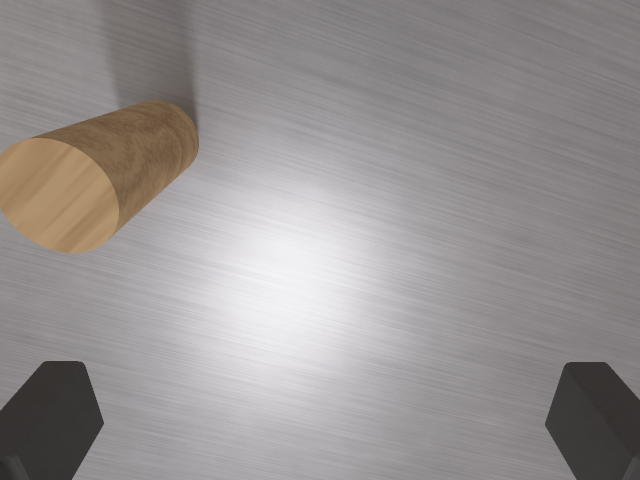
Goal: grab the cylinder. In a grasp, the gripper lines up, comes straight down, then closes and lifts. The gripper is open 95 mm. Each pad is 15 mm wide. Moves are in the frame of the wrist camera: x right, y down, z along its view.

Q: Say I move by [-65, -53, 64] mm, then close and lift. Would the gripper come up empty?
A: No.

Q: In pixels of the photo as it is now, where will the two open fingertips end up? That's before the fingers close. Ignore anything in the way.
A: [15, 184] and [273, 183]

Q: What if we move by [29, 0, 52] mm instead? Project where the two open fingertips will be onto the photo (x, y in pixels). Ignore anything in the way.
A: [267, 335] and [550, 335]

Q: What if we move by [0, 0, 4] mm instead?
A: [106, 385] and [541, 386]

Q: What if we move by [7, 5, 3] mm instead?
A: [136, 411] and [577, 413]

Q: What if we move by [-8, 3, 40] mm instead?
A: [142, 352] and [452, 353]

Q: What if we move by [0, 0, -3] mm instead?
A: [88, 398] and [560, 399]

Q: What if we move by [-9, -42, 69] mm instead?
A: [173, 213] and [425, 213]

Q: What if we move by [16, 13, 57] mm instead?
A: [231, 369] and [503, 370]
